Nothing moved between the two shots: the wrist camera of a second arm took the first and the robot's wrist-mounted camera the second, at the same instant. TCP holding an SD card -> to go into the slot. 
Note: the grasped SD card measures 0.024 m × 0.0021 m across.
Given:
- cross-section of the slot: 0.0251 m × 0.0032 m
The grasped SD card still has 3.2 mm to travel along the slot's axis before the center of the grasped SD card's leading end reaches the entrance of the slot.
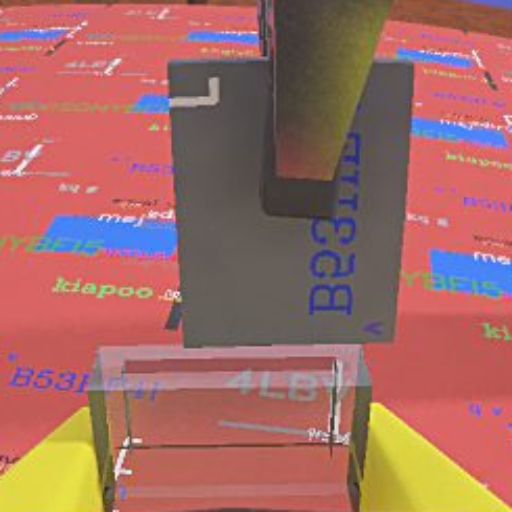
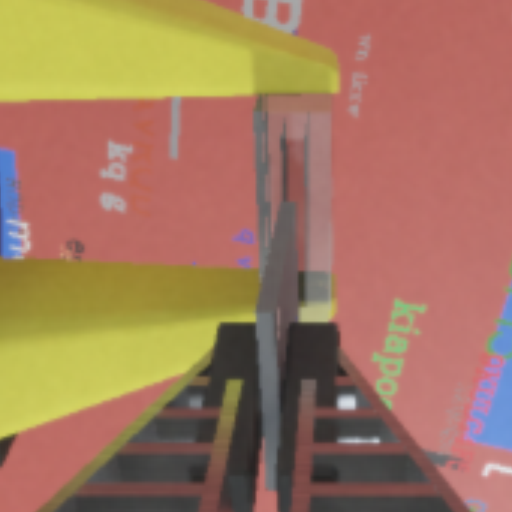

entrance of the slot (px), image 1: (229, 364)
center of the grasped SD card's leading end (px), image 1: (289, 341)
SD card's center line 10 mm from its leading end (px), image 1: (290, 260)
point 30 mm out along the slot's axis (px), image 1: (225, 106)
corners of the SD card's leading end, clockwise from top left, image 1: (184, 340), (390, 335), (393, 344), (183, 349)
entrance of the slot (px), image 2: (294, 228)
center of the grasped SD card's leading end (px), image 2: (291, 281)
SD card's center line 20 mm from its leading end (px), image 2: (279, 353)
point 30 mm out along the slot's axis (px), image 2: (280, 334)
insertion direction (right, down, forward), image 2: [0.00, -0.55, 0.83]
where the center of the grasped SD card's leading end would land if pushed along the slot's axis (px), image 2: (292, 272)
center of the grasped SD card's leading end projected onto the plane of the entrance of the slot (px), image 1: (288, 365)
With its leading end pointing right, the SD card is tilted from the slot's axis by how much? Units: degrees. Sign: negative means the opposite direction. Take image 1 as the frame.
+1
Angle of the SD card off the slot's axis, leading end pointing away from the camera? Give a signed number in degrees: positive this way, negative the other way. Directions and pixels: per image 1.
+1
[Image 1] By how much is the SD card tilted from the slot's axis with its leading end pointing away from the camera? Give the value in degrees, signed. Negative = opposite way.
+1
